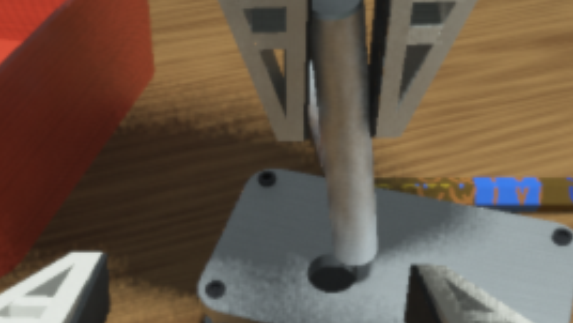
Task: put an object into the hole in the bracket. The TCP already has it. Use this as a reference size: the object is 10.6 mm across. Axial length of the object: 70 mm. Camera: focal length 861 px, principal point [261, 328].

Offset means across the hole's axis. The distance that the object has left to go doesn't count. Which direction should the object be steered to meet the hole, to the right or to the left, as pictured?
It should be steered to the left.
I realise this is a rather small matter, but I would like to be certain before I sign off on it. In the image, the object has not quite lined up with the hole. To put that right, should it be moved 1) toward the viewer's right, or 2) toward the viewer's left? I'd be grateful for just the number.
2
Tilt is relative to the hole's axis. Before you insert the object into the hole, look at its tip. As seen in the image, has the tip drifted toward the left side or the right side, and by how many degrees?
The right side, 3.8 degrees
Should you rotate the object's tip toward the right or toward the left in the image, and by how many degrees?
Toward the left, 3.8°
